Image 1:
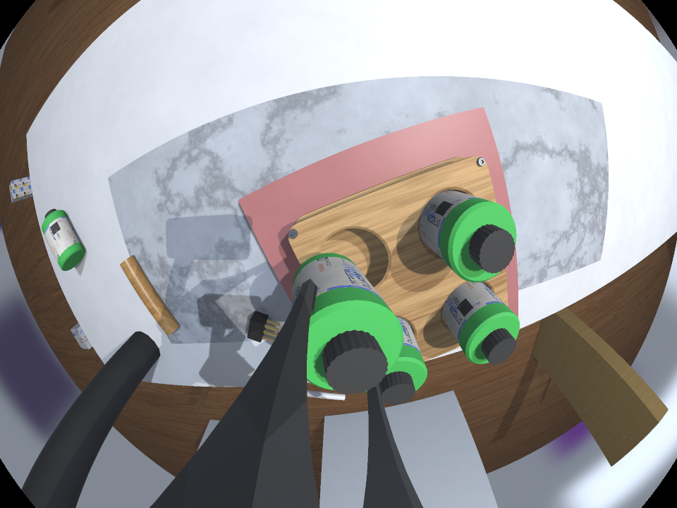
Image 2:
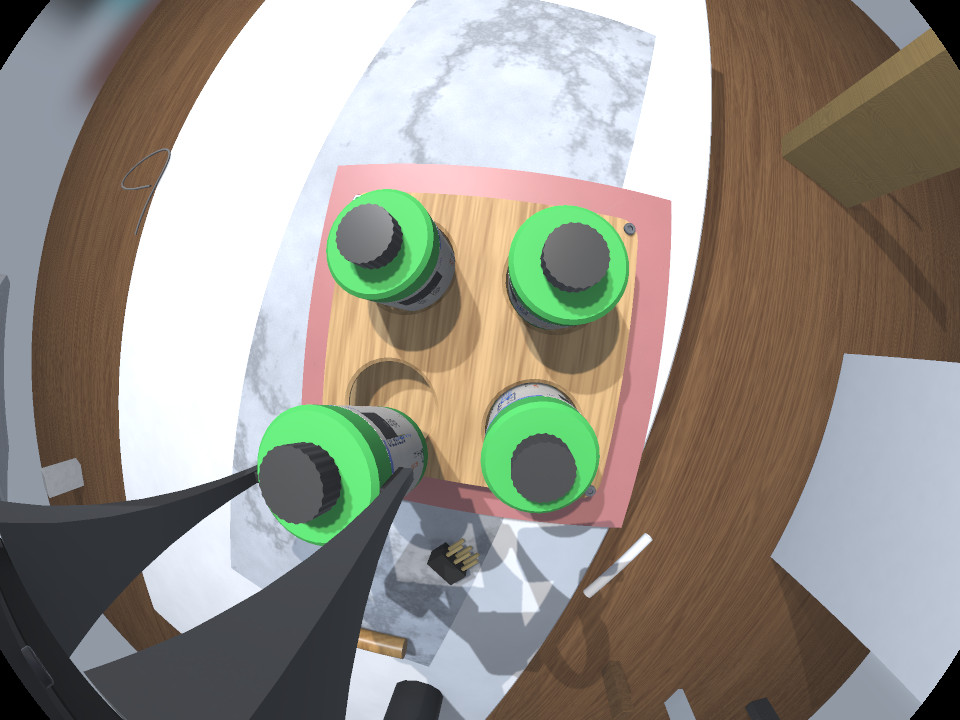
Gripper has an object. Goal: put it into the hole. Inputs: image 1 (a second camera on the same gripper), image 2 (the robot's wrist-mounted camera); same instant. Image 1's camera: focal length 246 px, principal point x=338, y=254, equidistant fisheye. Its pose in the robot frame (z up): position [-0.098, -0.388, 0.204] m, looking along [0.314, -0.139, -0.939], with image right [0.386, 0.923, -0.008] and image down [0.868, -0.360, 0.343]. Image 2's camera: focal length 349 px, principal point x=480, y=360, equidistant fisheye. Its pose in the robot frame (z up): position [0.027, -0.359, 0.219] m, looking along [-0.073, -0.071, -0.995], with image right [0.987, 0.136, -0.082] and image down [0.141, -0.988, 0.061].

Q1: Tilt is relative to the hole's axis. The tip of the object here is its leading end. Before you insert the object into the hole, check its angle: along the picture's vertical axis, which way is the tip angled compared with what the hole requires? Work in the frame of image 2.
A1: Down

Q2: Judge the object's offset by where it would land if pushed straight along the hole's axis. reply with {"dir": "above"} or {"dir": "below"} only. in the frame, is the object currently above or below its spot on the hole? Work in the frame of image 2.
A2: {"dir": "below"}

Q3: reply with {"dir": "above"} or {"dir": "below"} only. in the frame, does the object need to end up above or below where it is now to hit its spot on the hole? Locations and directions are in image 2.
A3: {"dir": "above"}

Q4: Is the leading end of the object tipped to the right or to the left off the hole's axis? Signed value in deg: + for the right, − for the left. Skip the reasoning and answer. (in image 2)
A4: -0.9
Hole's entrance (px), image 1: x=353, y=263
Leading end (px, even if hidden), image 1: x=327, y=286
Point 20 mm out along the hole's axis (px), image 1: x=354, y=275
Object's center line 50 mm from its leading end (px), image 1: x=340, y=323
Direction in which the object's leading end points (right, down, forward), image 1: [-0.17, -0.26, 0.95]
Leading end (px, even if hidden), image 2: x=383, y=452
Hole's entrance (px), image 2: x=389, y=408
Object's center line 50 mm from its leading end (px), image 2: x=342, y=467
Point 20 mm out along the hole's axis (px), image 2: x=376, y=415
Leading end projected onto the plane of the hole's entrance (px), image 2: x=392, y=445
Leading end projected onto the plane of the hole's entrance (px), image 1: x=328, y=277

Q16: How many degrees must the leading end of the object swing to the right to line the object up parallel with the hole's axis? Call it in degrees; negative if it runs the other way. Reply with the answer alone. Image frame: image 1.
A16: 10.1

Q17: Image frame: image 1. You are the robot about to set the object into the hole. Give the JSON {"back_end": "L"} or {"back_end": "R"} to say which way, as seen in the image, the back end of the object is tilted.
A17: {"back_end": "R"}

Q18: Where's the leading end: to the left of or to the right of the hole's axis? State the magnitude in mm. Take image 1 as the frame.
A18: Left, 18 mm

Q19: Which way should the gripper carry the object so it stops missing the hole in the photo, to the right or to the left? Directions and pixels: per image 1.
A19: It should carry it to the right.
